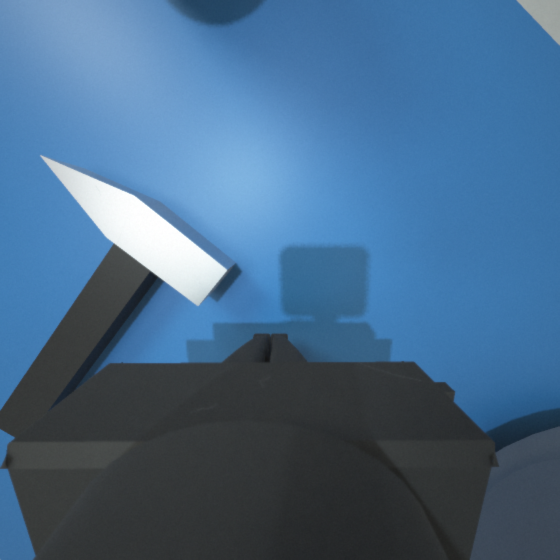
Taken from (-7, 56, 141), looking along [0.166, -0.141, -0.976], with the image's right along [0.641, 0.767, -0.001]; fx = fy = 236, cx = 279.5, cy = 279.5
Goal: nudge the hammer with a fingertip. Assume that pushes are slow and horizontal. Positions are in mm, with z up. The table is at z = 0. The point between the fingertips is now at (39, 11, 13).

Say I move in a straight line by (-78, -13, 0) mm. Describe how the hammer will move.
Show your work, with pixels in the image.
The push goes from (270, 340) to (159, 251).
In the image, it goes mostly left.
The center of mass is at (152, 248).
The push's line passes through the center of mass.
Pushing left, through the center of mass, slides it with almost no turn.
Answer: It slides along with almost no turn.

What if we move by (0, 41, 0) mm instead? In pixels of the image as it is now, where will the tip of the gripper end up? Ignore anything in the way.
(326, 296)
